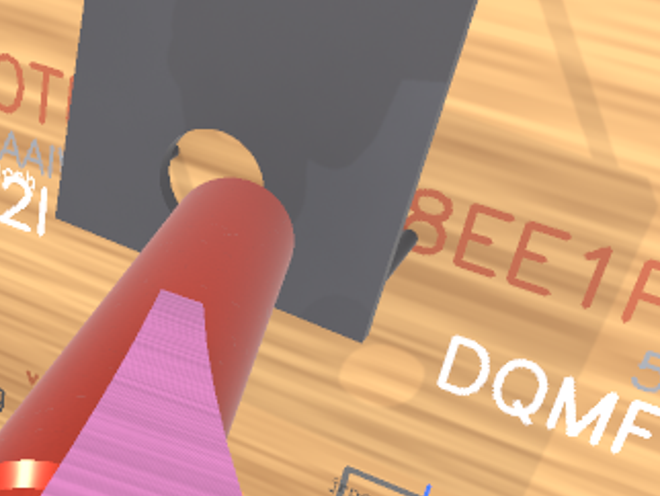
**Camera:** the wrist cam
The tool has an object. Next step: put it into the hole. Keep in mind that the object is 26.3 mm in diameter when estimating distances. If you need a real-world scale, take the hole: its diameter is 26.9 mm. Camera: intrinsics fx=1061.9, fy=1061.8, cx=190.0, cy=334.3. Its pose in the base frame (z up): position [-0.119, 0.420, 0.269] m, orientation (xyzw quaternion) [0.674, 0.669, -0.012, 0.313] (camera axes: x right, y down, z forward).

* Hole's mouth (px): (210, 185)
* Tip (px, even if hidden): (232, 236)
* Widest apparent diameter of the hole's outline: 115 px
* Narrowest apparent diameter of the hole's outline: 99 px
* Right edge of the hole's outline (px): (263, 193)
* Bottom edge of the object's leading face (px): (231, 286)
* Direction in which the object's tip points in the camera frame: [0.19, -0.37, 0.91]
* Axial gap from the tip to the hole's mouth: 23.4 mm
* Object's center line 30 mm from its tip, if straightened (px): (168, 289)
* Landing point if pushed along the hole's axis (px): (274, 202)
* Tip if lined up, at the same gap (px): (165, 217)

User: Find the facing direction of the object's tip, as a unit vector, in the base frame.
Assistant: [0.05, -0.26, -0.96]

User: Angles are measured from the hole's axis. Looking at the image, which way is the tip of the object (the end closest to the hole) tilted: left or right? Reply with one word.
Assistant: left

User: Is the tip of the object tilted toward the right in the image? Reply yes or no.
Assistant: no

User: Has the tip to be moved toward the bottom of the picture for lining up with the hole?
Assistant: No

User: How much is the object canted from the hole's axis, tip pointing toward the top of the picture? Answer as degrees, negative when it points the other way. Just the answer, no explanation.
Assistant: -5

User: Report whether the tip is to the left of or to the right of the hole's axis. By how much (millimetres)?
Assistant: Right, 16.0 mm

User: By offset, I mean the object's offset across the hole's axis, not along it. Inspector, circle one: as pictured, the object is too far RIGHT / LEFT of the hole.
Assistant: Right

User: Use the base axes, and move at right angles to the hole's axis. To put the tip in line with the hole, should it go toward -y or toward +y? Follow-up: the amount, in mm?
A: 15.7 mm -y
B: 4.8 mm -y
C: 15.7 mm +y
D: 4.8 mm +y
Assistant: A

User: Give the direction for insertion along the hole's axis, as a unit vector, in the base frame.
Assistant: [0.00, 0.00, -1.00]

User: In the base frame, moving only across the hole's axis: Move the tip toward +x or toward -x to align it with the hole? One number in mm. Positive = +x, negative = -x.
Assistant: -3.5
